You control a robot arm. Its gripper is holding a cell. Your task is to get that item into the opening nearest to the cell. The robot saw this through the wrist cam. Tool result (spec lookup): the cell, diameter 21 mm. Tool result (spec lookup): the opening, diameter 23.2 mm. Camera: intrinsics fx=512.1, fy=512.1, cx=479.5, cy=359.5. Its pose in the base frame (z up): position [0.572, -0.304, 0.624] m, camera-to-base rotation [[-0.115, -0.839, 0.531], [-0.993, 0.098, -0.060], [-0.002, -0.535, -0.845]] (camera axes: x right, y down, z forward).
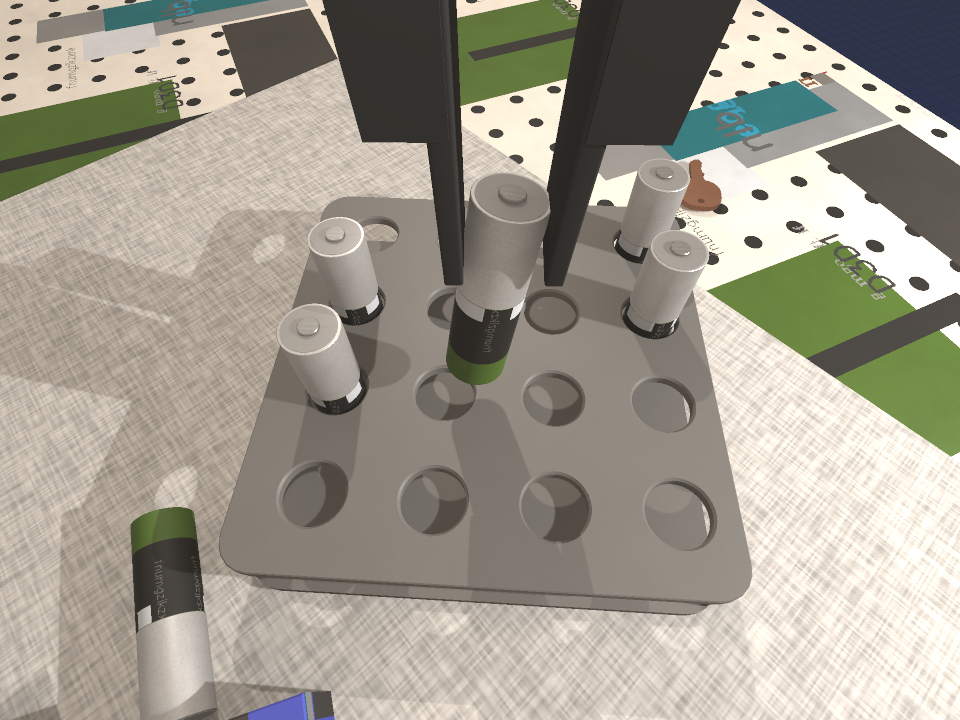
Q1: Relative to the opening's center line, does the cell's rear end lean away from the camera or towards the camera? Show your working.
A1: Tip at [475, 361]
50 mm back along its center line: [498, 256]
If it were straight, that would be at [473, 264]
The difference has a component of 8.3 px away from the camera
At about 2.67 px/mm, that's 8.3 / 2.67 = 3.1 mm
Its rear end leans asin(3.1 / 50) = 4° that way, so its tip points towards the camera
Answer: away
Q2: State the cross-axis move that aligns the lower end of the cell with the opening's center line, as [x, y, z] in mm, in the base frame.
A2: [-0.6, 12.2, 0.0]
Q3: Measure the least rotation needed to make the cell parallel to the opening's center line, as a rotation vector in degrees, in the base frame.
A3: [-9, -3, 0]
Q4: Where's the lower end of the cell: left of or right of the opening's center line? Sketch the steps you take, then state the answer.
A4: Tip at [475, 361], opening at [444, 392]
Gap along the axis ≈ 19.4 mm
Pushed straight in, it lands at [475, 387]
Its miss has a component of 31.3 px right
Scale that way ≈ 2.57 px/mm
Offset = 31.3 / 2.57 = 12.2 mm
Answer: right
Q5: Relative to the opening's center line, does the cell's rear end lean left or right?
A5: right
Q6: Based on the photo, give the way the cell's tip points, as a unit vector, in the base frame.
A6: [-0.06, 0.15, -0.99]
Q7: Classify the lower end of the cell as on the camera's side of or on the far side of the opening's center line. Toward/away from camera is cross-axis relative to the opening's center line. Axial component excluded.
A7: far side
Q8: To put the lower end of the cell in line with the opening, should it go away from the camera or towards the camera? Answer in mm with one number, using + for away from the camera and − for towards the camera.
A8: -1.0
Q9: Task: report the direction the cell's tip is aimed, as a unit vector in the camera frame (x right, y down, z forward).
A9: [-0.14, 0.59, 0.79]
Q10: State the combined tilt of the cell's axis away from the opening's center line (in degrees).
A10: 9°
